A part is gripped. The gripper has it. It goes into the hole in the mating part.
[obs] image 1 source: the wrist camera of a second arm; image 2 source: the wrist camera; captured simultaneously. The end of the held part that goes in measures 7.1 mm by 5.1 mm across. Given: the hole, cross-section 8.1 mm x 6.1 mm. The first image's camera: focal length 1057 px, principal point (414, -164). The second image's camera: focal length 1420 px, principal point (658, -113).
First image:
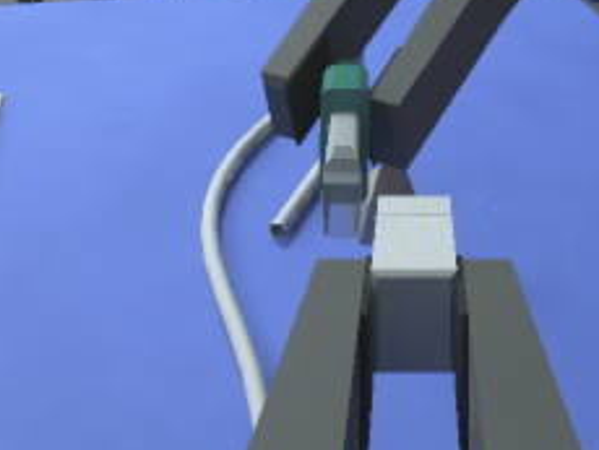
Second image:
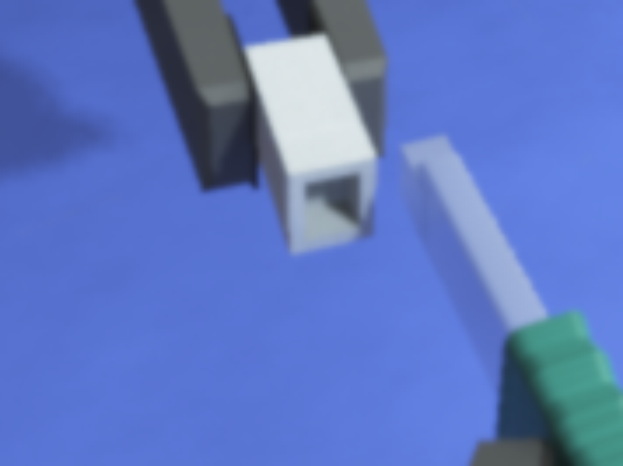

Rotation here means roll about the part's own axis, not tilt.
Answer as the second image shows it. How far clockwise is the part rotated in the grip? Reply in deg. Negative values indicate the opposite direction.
8
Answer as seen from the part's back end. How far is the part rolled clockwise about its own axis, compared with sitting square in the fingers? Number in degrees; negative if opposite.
8
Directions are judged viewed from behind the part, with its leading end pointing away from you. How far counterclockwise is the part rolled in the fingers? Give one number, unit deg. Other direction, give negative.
-8
